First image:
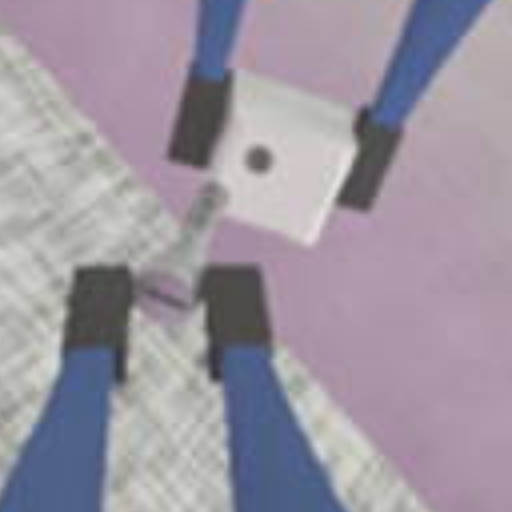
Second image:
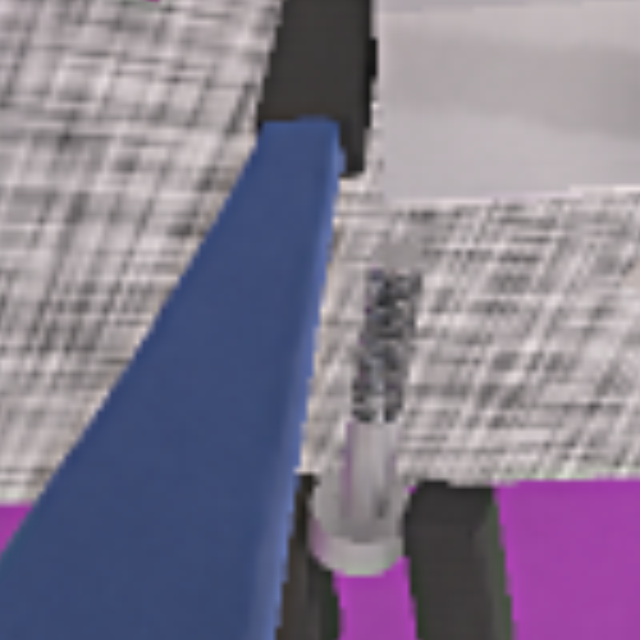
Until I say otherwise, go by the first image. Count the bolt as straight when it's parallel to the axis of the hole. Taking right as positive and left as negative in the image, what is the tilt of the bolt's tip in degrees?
10°

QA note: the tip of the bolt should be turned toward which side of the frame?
Left

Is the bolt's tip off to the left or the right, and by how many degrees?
The right, 10°

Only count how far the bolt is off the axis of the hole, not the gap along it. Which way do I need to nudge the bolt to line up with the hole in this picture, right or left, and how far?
Right, 8.6 mm

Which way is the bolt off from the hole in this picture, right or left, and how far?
Left, 8.6 mm

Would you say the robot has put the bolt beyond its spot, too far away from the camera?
Yes

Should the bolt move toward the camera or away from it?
toward

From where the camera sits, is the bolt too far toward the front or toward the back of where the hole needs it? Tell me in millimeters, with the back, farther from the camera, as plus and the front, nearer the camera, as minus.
+1.9 mm
